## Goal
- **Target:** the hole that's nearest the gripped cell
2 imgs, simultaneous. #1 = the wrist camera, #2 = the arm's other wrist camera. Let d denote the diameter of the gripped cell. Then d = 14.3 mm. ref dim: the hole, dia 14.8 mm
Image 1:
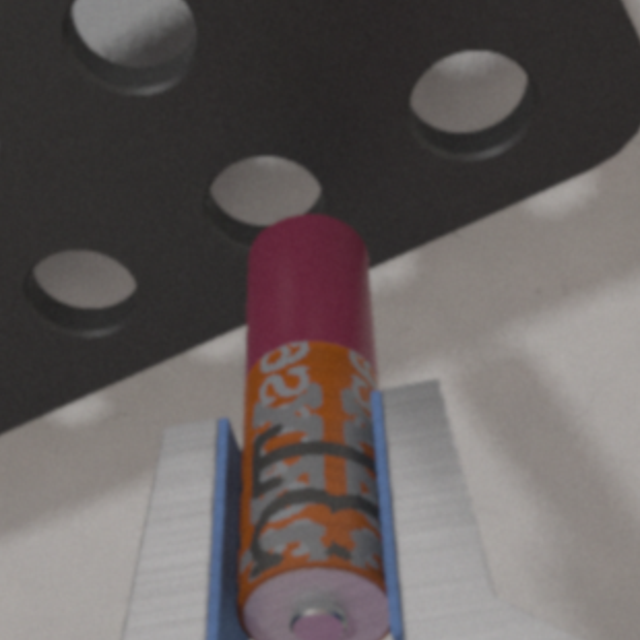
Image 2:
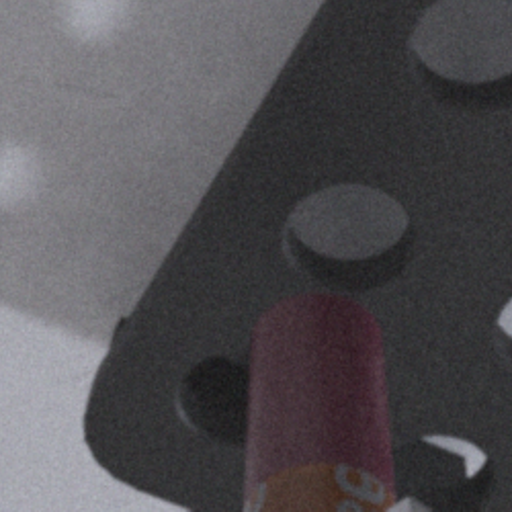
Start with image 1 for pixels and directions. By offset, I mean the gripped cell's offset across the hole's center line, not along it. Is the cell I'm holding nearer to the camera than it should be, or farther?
It's nearer than it should be.
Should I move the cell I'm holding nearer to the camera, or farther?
I should move it farther.
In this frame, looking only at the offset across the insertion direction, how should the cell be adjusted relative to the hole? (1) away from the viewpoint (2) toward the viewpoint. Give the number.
1
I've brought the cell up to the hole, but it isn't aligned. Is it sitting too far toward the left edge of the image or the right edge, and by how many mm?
The right edge, 5.2 mm
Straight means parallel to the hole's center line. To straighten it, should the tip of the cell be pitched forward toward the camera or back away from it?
The tip should be pitched forward toward the camera.
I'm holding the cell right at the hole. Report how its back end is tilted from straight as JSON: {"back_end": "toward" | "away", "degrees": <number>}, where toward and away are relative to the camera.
{"back_end": "toward", "degrees": 3}
